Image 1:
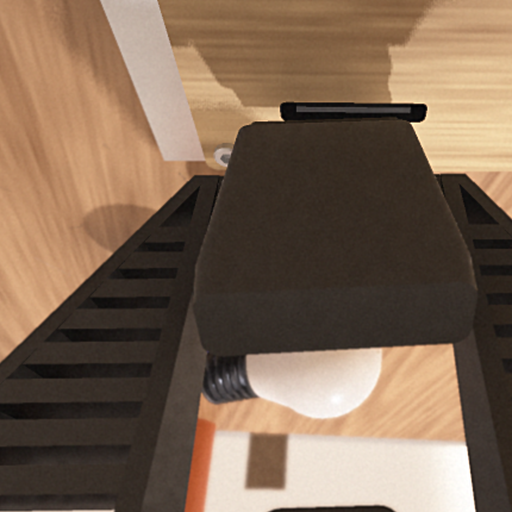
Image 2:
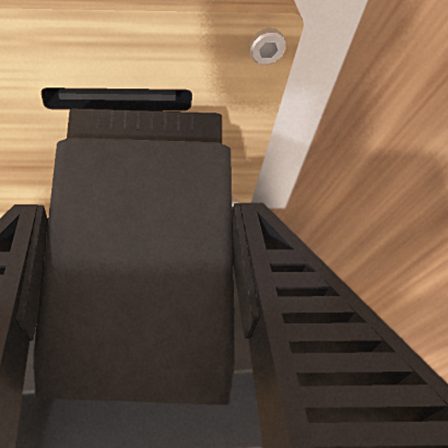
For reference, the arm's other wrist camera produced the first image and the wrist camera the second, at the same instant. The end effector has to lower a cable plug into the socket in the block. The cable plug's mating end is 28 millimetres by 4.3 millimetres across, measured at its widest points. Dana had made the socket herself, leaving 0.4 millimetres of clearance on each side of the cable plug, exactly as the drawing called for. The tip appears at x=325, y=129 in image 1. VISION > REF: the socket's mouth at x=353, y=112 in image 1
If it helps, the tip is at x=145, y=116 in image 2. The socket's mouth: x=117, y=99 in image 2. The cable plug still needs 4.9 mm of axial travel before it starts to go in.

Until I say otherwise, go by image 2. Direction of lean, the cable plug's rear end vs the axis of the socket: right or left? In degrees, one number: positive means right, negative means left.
-2
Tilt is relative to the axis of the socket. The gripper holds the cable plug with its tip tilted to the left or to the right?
The tip is tilted to the right.
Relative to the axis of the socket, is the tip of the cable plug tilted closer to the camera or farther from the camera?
closer
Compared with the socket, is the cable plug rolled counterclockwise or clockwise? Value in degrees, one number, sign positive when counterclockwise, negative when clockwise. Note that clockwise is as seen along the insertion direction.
1
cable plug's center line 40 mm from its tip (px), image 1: x=334, y=263
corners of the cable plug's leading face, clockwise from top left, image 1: x=249, y=121, x=399, y=116, x=398, y=137, x=252, y=142
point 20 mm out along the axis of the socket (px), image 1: x=356, y=191
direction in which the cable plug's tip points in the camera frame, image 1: [-0.06, -0.53, 0.85]
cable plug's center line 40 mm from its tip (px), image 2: x=135, y=337
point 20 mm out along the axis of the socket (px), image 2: x=112, y=174
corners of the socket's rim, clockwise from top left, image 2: x=39, y=87, x=193, y=89, x=190, y=111, x=44, y=109
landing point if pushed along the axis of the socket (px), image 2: x=145, y=100
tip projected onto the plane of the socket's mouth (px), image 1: x=325, y=112
